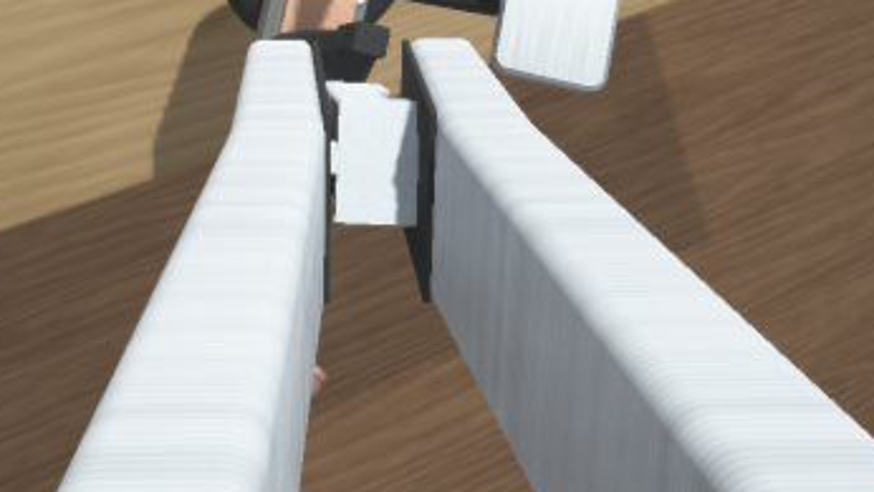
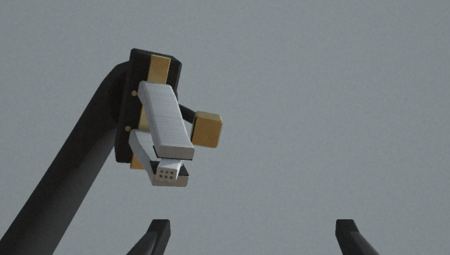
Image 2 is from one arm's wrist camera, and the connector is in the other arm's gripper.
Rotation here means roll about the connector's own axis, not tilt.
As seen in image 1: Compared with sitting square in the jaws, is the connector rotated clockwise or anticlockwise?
Clockwise
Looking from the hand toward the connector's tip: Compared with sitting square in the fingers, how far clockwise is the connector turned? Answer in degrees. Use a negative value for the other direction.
3
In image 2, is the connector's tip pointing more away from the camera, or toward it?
Toward
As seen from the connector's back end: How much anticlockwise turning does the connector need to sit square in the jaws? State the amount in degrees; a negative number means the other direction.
3
